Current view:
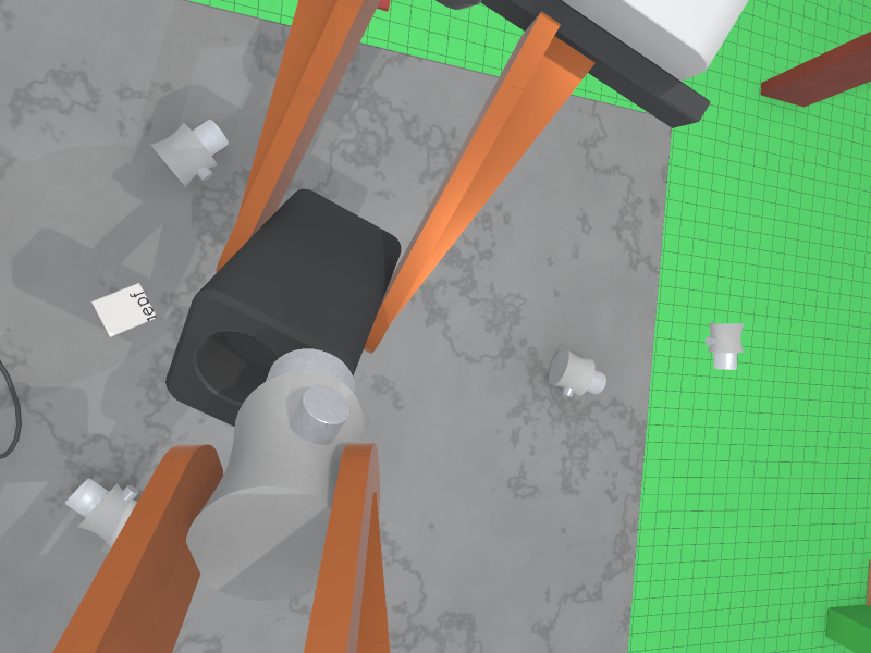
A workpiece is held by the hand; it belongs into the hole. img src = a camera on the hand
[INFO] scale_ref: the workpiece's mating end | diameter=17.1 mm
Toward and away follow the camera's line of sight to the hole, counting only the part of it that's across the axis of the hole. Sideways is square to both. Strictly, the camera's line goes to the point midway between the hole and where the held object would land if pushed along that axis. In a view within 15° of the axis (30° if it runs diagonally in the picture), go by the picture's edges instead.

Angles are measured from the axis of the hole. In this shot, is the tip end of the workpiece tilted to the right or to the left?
It's tilted to the left.
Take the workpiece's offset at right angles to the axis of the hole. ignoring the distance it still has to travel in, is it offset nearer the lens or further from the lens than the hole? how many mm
nearer the lens, 9.9 mm
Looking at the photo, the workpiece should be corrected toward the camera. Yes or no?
No
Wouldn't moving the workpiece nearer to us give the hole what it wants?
No
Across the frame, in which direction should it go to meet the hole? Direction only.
left
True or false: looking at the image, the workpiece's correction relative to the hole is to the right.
False
